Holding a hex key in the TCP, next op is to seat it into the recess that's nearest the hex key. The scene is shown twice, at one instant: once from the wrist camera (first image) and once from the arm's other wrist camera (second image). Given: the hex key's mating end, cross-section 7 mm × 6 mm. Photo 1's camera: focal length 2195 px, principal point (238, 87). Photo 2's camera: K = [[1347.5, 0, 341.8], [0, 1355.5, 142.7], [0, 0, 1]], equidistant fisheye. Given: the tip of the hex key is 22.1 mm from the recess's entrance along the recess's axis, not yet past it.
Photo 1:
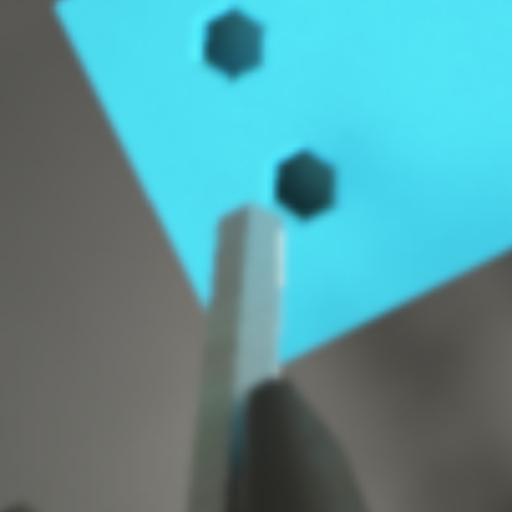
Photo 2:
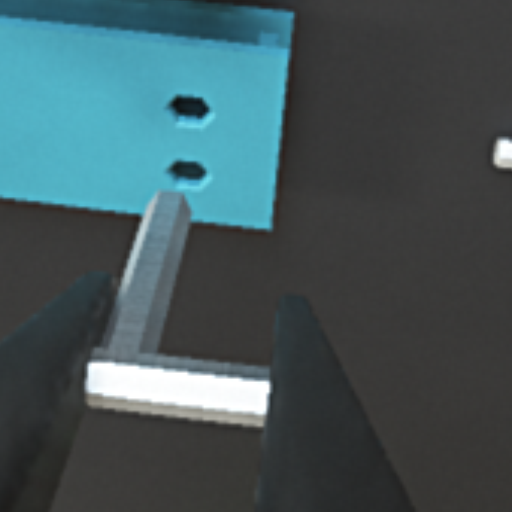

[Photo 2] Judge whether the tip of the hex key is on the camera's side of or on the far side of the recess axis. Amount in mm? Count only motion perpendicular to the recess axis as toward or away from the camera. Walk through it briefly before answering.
Photo 2: leading end at (170, 208), recess at (189, 112)
Photo 1: leading end at (251, 231), recess at (301, 184)
Let g be the gap along the axis, d the offset away from photo 2's camera, and s the offset to the right in photo 2
s ≈ -0.2 mm
In photo 2 it looks 14.7 mm out along the axis: 0.75 g + 0.67 d = 14.7
In photo 1 it looks 2.6 mm across the axis (down is positive): -1.0 d + 0.05 s = 2.6
Solving: g = 21.9 mm, d = -2.6 mm
=> Camera's side, 2.6 mm
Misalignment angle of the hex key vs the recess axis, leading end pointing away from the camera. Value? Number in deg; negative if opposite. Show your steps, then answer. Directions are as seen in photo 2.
If it were straight, the hex key would be seen about 52° from end-on
It's seen about 25° from end-on
Its rear end leans 52 - 25 = 27° towards the camera, so its leading end points away from the camera
=> 27
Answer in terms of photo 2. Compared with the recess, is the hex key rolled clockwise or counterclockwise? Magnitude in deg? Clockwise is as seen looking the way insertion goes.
0°
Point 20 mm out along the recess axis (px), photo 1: (245, 203)
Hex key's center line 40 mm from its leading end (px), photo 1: (229, 502)
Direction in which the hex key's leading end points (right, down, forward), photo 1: [0.05, -0.45, 0.89]
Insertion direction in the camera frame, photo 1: [0.29, -0.04, 0.96]
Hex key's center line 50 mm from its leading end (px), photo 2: (119, 379)
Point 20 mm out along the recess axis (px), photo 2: (171, 207)
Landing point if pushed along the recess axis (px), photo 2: (190, 101)
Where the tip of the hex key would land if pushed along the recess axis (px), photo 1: (311, 208)
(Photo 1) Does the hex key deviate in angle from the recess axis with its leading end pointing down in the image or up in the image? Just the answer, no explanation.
Up
